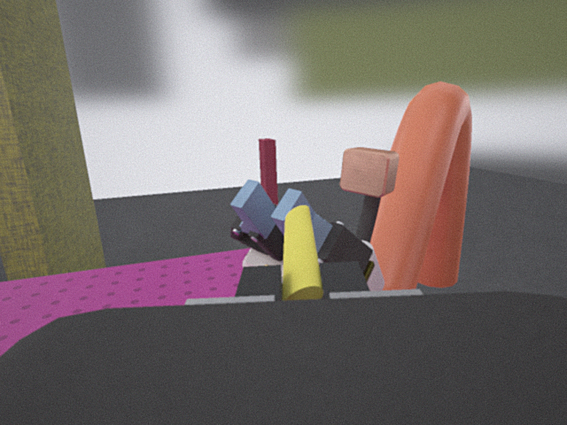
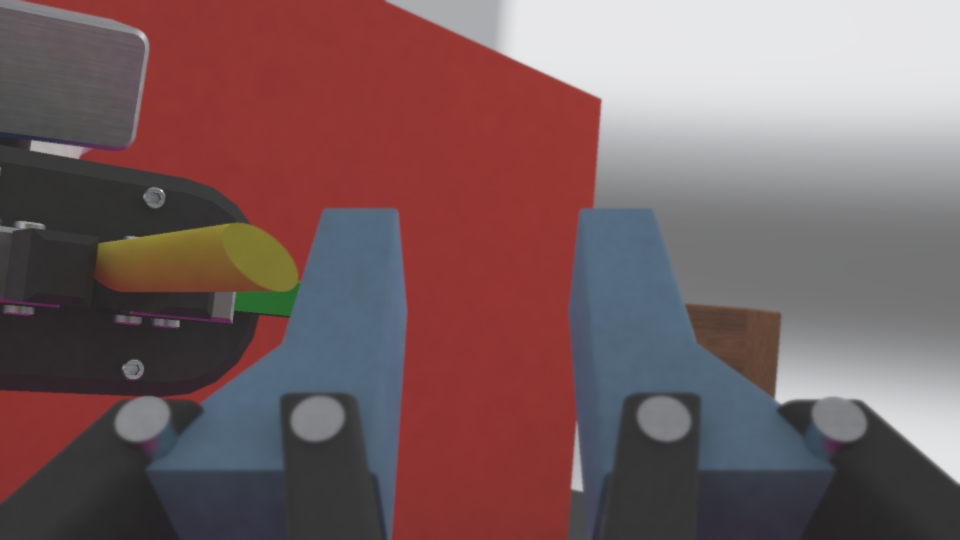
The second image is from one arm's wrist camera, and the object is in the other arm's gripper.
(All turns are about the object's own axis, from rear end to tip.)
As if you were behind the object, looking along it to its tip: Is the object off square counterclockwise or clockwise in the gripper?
Counterclockwise

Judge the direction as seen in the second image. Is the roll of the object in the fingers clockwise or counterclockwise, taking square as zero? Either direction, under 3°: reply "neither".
Clockwise

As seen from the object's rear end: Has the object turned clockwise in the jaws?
No
